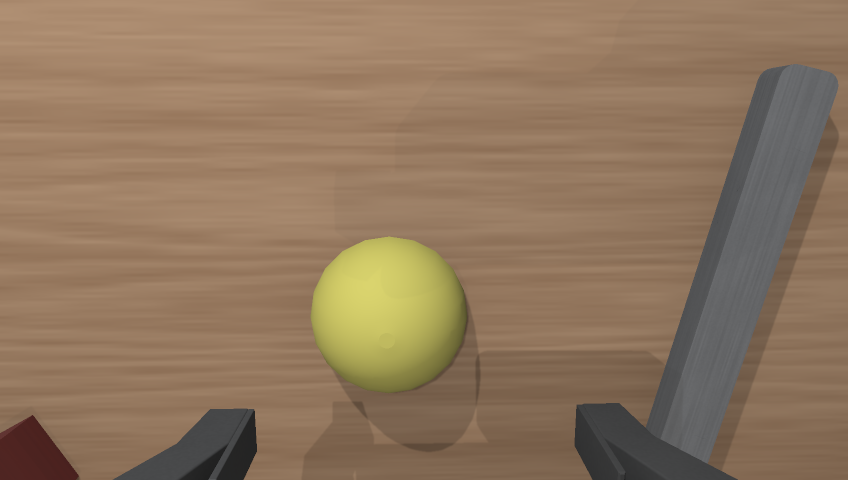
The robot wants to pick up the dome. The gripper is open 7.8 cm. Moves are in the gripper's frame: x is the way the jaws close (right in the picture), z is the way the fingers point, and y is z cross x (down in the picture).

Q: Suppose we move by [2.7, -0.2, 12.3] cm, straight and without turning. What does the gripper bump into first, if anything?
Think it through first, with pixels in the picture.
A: Path of the gripper's tip: [416, 427] to [471, 283]
Height above the table: 11.5 cm to -0.8 cm
After 8.5 cm, a finger hits the dome at [359, 327].
Answer: The dome

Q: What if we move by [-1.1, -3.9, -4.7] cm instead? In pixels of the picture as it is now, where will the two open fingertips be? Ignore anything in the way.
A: [84, 350] and [603, 344]

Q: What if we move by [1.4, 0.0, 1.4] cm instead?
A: [322, 402] and [611, 398]

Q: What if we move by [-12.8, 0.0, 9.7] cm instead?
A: [0, 311] and [195, 309]

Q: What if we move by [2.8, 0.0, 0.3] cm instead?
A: [372, 421] and [680, 416]

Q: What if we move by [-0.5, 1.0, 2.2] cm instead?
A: [260, 424] and [534, 419]

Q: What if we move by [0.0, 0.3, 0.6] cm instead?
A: [262, 429] and [567, 425]
